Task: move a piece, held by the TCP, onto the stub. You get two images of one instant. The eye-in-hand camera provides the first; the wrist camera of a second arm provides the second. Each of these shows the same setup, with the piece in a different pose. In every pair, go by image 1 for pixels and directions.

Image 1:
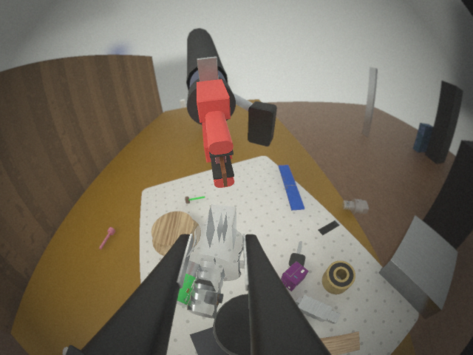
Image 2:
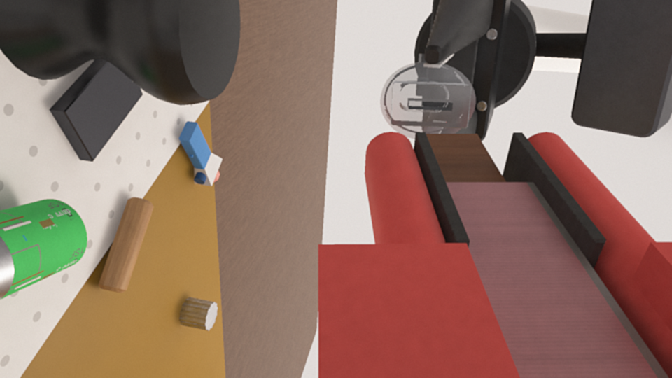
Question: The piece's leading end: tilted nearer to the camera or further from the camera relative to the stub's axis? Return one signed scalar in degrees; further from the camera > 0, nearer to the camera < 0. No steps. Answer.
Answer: 9
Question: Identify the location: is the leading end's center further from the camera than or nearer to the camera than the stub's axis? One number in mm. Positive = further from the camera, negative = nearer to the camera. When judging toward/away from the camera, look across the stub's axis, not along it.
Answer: -2
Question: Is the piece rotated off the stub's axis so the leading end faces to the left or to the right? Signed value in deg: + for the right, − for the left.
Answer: 18
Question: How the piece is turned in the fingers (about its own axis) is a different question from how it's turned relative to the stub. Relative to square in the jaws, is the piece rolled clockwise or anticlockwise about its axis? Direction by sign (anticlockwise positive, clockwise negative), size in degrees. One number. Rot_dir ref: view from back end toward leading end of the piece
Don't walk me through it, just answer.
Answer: 0
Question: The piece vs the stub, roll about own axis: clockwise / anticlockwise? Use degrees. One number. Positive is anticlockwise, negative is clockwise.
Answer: 0
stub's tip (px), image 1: [225, 180]
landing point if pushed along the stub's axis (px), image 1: [218, 179]

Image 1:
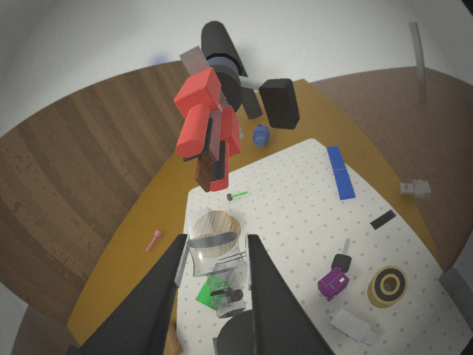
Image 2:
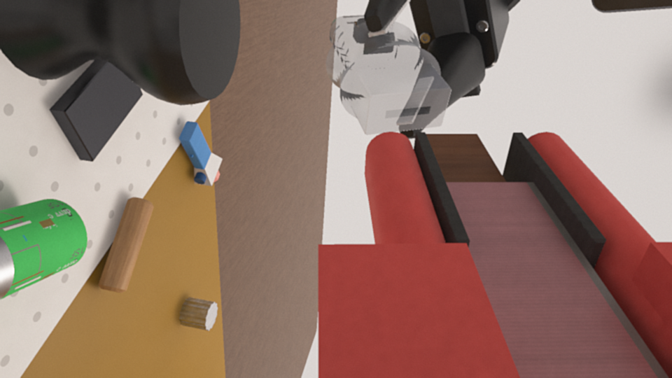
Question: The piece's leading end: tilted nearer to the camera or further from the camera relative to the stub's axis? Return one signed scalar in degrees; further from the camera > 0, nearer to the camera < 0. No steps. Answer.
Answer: -6
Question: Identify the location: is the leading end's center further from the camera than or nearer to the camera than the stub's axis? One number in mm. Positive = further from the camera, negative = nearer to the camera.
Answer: 7
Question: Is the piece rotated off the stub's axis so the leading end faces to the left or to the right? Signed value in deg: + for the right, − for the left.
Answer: -16
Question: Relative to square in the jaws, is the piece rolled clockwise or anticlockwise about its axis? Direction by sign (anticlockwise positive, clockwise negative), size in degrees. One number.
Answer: 21
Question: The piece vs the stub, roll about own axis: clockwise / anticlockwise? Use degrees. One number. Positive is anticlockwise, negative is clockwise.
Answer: 1
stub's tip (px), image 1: [202, 185]
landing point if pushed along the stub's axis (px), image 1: [209, 194]

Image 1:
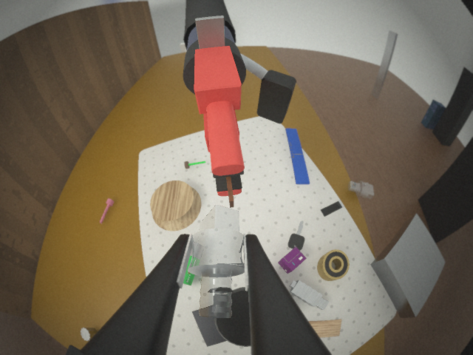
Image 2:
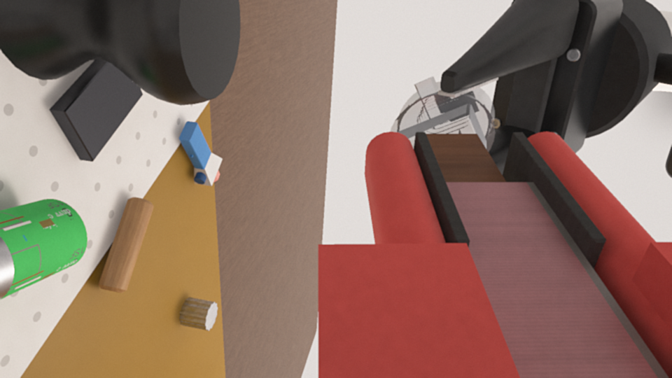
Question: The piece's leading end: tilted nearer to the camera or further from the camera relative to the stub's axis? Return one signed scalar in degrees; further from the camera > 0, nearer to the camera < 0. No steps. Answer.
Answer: 18
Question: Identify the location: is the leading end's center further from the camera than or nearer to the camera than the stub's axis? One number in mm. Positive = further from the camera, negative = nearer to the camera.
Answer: 2
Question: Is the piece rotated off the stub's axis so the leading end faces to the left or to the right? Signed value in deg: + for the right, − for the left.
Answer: 7
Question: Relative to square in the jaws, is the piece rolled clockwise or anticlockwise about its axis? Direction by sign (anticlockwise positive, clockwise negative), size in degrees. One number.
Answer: -30
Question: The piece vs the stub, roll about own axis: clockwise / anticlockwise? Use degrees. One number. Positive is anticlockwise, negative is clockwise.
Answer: -30
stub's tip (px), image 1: [231, 204]
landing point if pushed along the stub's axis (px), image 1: [216, 207]

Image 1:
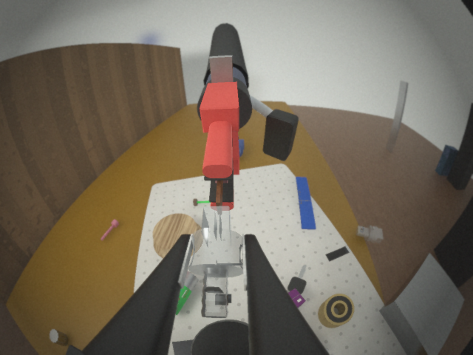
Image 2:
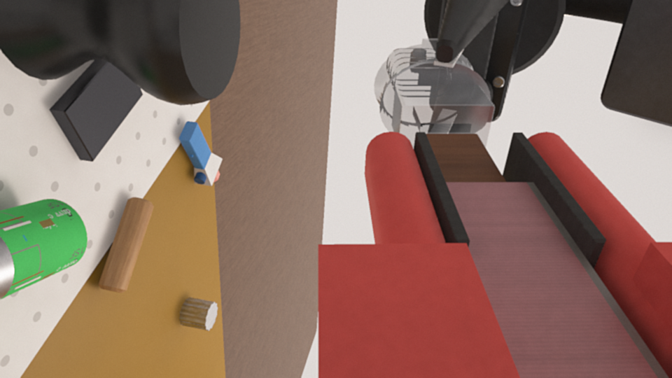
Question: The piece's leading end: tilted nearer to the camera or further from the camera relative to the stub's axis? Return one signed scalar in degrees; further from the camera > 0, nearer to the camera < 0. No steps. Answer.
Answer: 0
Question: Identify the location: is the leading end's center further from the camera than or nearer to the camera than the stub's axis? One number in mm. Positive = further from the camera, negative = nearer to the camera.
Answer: 0
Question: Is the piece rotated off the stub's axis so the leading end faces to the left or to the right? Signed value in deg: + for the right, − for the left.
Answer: 0
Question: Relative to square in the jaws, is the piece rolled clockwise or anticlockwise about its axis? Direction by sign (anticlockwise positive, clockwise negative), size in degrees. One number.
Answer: 0
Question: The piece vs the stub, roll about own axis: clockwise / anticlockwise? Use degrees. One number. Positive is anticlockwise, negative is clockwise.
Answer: 0
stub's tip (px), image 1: [218, 209]
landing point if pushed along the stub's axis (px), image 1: [218, 209]

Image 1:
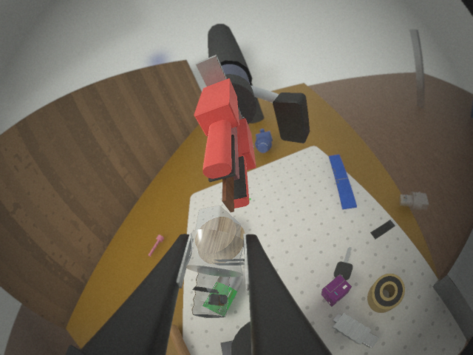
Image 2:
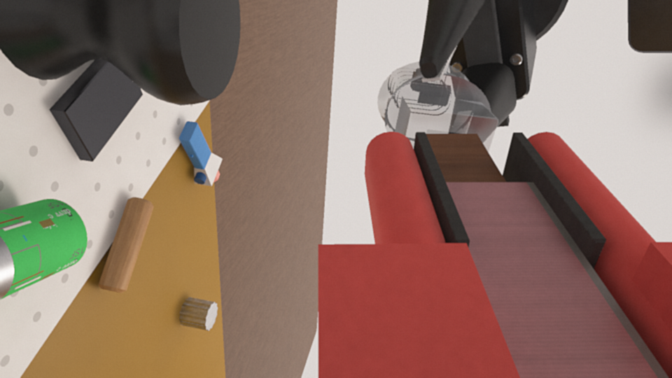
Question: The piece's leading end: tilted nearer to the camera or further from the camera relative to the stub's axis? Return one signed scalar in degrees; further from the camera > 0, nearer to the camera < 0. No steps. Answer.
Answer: -3
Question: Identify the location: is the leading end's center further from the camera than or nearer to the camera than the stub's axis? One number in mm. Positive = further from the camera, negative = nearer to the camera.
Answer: -1
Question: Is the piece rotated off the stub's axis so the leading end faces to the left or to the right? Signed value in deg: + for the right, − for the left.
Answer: 5
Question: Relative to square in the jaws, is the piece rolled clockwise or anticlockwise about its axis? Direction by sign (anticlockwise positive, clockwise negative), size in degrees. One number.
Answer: 26
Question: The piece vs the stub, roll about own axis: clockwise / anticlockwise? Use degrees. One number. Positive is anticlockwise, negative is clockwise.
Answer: 7
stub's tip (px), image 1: [228, 206]
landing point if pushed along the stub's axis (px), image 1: [221, 206]
